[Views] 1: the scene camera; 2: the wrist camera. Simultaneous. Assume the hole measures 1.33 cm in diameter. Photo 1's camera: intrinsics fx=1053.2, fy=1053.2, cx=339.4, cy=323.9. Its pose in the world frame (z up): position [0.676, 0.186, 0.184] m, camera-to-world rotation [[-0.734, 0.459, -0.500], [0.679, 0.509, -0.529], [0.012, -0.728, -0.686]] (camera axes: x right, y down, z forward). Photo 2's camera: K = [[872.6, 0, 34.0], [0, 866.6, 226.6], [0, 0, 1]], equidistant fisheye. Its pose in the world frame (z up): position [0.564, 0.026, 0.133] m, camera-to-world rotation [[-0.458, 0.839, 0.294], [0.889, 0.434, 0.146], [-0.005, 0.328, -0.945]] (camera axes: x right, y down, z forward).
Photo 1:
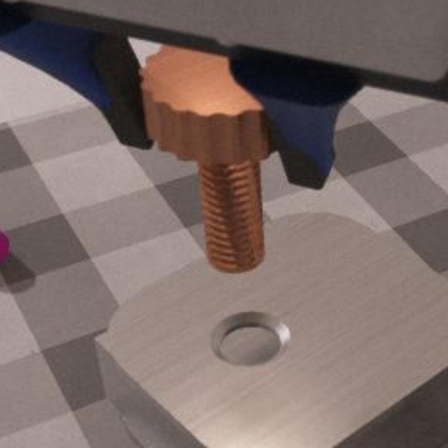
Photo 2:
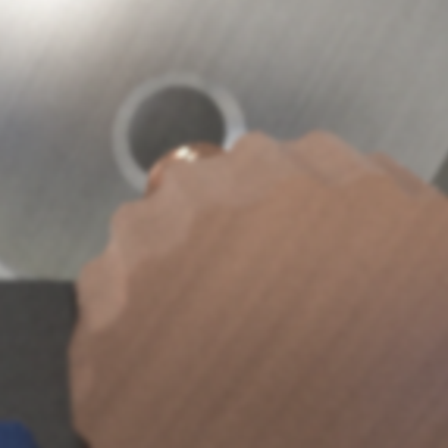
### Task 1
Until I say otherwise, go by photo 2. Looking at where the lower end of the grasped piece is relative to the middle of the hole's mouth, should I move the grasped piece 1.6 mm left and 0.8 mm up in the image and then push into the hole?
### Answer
Not yet. That move goes the wrong way. Move the grasped piece 1.6 mm right and 0.8 mm up in the image. Then push it straight in.
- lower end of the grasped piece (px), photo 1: (235, 256)
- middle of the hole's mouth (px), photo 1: (250, 338)
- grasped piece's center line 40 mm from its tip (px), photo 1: (222, 79)
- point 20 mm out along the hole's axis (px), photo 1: (245, 267)
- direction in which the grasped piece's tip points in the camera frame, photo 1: [-0.01, 0.73, 0.69]
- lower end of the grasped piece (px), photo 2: (198, 197)
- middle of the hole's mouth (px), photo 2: (179, 138)
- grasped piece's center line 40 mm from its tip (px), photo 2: (308, 390)
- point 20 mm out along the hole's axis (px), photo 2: (208, 181)
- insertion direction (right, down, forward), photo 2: [0.01, -0.33, 0.94]
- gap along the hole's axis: 23.2 mm
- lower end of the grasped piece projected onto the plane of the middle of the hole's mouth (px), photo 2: (167, 143)
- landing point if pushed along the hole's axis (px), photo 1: (241, 339)
